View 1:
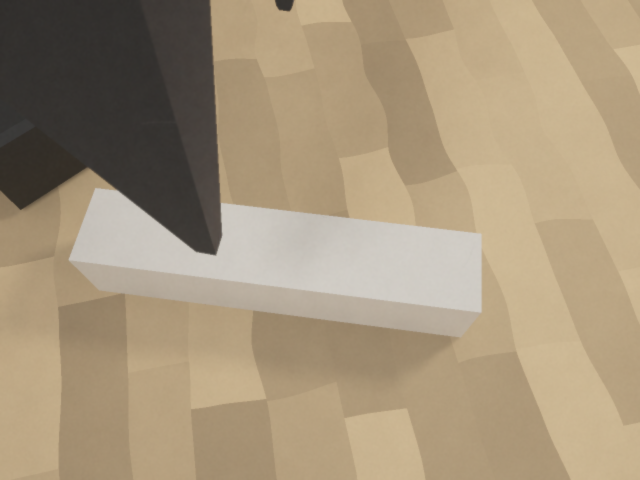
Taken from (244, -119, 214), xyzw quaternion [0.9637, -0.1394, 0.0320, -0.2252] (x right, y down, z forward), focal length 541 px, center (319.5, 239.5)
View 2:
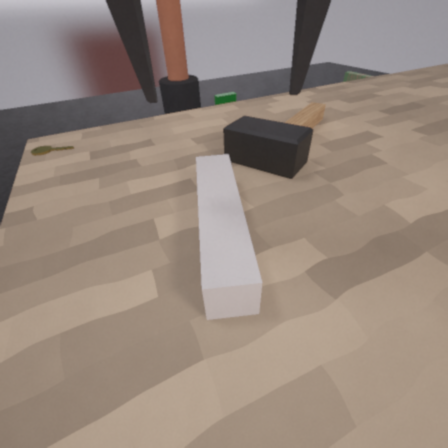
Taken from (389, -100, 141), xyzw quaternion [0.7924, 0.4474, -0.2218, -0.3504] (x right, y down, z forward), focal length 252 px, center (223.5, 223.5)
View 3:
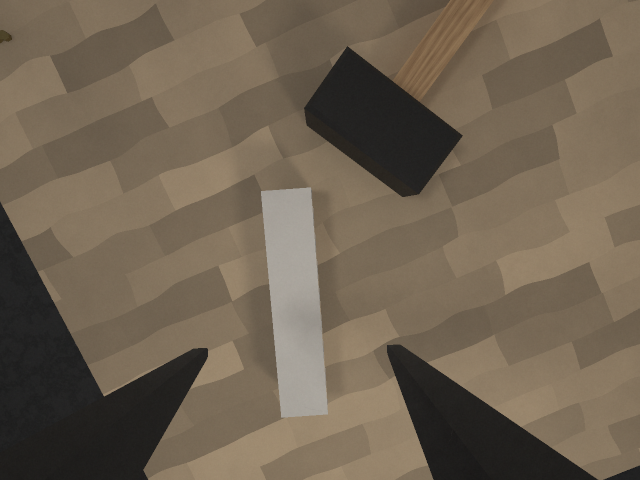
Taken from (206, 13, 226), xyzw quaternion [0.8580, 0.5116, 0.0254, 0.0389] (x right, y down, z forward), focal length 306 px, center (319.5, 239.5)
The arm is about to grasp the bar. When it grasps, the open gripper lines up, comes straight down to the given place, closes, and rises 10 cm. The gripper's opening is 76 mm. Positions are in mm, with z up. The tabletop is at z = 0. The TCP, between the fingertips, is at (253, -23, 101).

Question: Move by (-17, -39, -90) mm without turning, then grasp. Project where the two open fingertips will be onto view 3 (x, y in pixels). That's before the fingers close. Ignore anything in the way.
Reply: (194, 299) and (300, 297)

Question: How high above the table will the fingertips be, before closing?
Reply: 11 mm

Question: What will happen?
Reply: A finger hits the bar on the way in.

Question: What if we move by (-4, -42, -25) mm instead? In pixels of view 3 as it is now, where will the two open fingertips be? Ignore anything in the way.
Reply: (150, 360) and (299, 357)

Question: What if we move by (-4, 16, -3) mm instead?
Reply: (238, 324) and (414, 321)

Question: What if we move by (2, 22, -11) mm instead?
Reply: (259, 322) and (425, 319)

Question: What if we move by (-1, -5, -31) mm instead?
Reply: (219, 326) and (363, 324)

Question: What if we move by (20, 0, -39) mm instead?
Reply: (251, 349) and (387, 347)

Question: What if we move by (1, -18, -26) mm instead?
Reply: (197, 346) and (346, 343)

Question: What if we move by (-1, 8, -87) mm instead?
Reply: (261, 289) and (368, 287)

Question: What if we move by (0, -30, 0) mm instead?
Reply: (147, 384) and (324, 381)
